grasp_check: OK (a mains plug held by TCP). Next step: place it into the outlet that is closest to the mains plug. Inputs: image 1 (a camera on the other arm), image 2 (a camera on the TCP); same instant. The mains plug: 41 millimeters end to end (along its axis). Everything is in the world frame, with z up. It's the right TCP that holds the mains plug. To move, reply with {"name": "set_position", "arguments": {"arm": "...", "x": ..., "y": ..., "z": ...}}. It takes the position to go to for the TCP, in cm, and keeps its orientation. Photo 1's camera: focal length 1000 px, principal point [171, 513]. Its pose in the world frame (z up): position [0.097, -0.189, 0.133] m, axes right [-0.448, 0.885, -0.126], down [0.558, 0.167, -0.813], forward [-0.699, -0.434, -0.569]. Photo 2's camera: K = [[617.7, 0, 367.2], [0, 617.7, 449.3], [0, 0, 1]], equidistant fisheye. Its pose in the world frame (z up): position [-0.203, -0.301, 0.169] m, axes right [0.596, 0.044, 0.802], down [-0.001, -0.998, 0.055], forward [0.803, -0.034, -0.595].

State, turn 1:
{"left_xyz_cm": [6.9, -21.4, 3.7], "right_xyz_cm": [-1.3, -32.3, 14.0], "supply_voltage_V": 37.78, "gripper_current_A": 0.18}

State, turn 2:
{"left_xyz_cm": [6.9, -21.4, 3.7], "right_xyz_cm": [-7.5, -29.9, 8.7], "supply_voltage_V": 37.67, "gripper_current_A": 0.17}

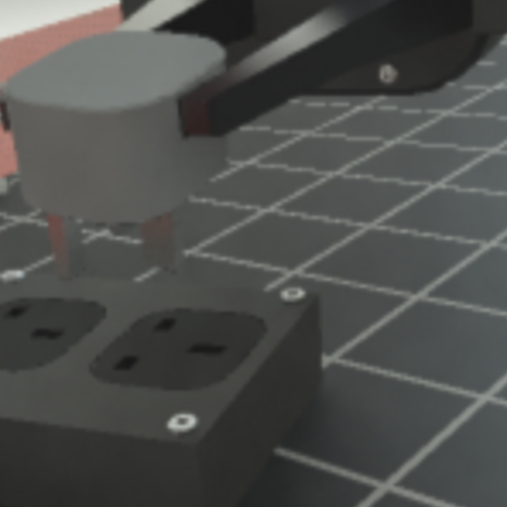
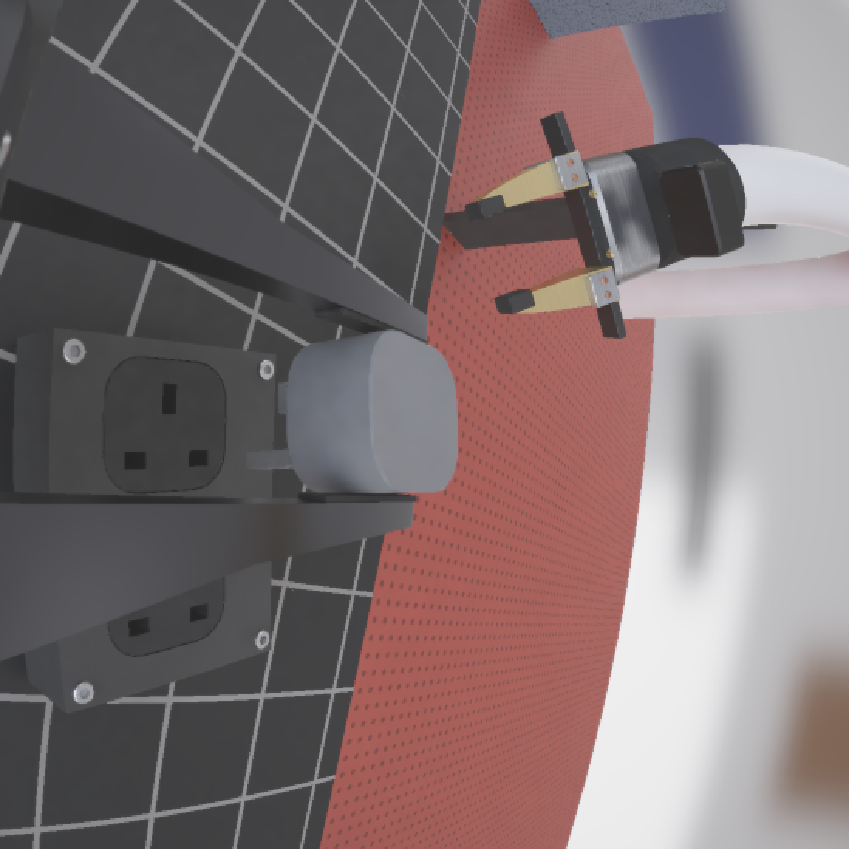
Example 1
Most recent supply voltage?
37.67 V
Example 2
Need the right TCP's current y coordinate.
-29.9
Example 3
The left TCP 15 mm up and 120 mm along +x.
{"name": "set_position", "arguments": {"arm": "left", "x": 18.9, "y": -21.4, "z": 5.2}}
